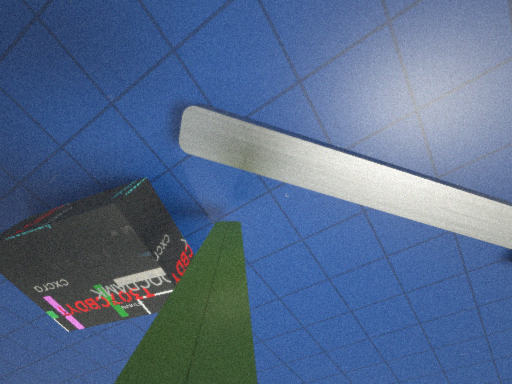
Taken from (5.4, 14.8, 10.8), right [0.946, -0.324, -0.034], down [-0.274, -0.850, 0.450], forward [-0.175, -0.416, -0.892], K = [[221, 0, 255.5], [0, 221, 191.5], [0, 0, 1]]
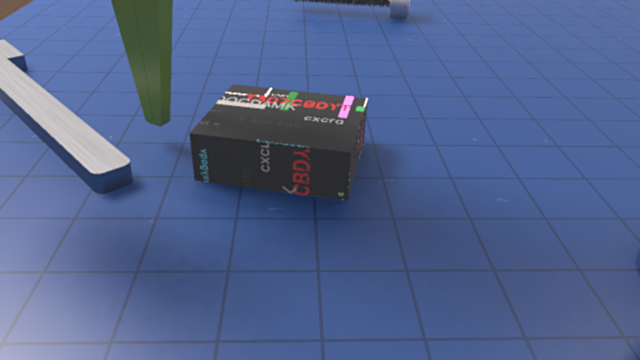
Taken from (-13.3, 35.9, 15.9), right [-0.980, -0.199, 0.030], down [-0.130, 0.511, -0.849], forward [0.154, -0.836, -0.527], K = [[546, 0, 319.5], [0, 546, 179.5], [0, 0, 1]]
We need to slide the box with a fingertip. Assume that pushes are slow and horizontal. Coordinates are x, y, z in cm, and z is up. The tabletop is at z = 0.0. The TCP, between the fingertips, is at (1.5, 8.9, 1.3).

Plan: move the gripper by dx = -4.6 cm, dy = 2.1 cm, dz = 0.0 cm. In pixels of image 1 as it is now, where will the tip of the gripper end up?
(133, 216)

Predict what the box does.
It slides, and turns counterclockwise by about 15° (seen from above).

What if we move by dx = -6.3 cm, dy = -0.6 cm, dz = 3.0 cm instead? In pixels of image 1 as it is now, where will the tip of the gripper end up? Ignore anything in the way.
(99, 307)

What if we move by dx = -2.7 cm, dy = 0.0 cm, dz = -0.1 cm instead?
(184, 237)

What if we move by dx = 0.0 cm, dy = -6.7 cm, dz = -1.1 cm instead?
(267, 293)

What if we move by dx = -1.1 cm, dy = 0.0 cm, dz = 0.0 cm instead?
(210, 231)

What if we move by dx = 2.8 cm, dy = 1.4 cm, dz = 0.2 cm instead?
(273, 190)
